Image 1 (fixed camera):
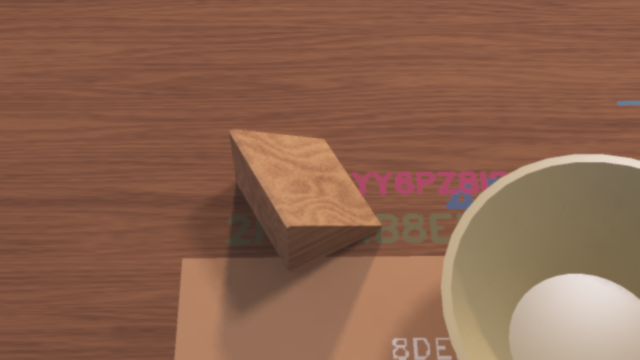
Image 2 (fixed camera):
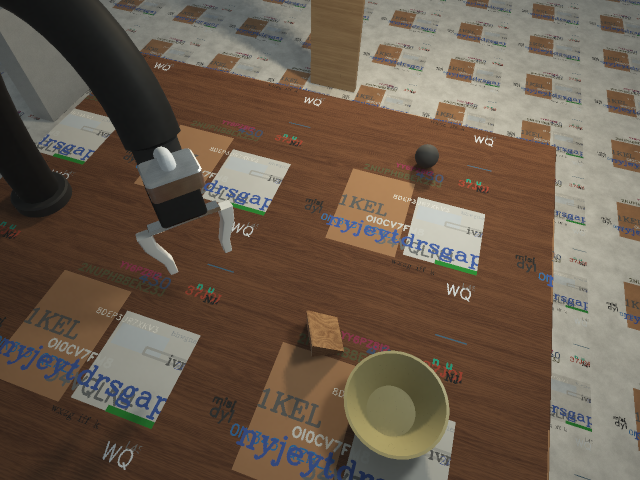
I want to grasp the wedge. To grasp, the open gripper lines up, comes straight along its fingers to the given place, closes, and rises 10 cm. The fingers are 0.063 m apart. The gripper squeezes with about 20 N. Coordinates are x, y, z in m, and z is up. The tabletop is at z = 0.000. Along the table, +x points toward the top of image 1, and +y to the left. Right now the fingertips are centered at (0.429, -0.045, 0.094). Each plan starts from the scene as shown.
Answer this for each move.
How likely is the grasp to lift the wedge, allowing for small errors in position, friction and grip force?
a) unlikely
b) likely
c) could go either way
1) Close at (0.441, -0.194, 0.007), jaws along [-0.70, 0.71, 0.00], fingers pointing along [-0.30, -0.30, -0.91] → a
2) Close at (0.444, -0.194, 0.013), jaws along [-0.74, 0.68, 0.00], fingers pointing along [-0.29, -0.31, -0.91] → a
